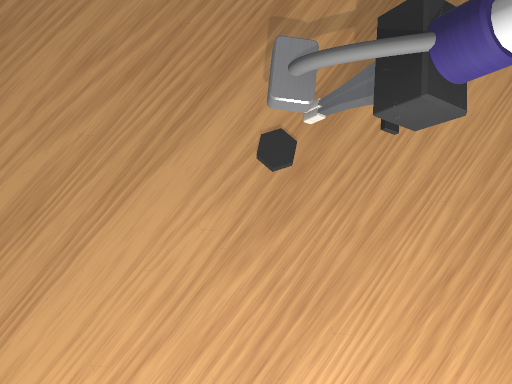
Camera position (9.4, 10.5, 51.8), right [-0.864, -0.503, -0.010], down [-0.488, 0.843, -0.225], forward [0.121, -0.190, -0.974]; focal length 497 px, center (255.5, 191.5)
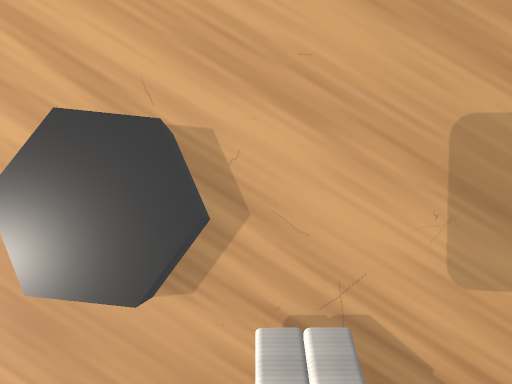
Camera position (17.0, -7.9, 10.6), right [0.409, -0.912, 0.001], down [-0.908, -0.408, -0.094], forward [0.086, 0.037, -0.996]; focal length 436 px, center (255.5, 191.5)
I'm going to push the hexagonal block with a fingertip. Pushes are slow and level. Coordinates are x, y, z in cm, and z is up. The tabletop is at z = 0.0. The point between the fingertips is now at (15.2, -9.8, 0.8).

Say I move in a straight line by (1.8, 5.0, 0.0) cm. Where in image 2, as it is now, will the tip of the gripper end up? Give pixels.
(131, 178)

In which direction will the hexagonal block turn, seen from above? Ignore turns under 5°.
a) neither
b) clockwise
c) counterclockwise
c

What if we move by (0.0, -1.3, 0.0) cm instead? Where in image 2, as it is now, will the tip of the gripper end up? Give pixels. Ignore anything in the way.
(359, 371)

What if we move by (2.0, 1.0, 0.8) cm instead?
(299, 240)
